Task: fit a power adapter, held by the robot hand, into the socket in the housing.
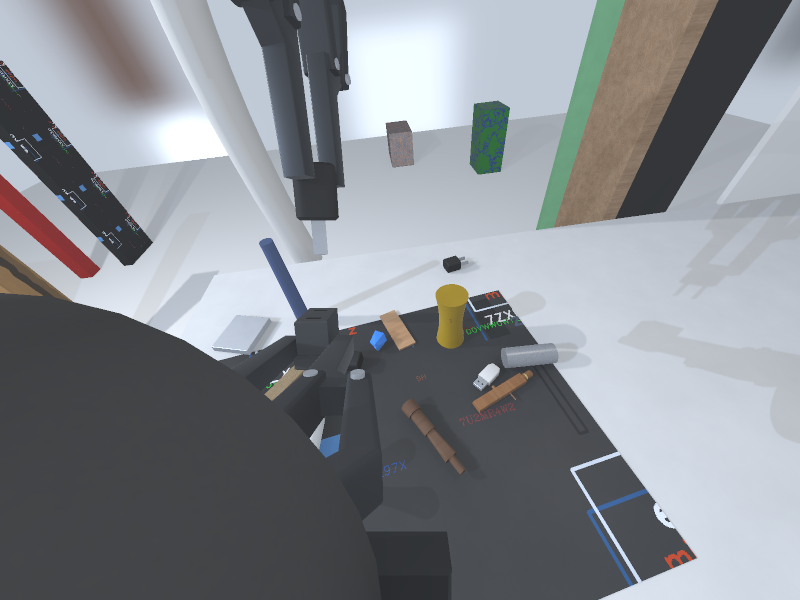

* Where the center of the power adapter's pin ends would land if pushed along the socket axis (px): (326, 311)
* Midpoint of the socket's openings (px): (317, 314)
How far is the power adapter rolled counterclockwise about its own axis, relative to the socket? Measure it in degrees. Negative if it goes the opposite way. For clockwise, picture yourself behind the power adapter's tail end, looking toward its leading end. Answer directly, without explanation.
14.1
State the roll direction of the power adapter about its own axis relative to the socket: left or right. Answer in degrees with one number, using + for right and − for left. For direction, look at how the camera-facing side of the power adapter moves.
14.1
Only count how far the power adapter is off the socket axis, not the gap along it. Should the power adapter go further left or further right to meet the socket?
left
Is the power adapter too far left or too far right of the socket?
right
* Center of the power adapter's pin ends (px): (321, 253)
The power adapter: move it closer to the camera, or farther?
Closer
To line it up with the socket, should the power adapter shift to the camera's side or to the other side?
the camera's side
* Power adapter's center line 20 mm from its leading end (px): (317, 210)
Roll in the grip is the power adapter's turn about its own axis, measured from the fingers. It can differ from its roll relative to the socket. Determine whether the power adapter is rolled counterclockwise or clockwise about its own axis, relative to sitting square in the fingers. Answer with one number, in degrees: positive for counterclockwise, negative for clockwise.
25.3
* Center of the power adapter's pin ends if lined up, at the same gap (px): (311, 254)
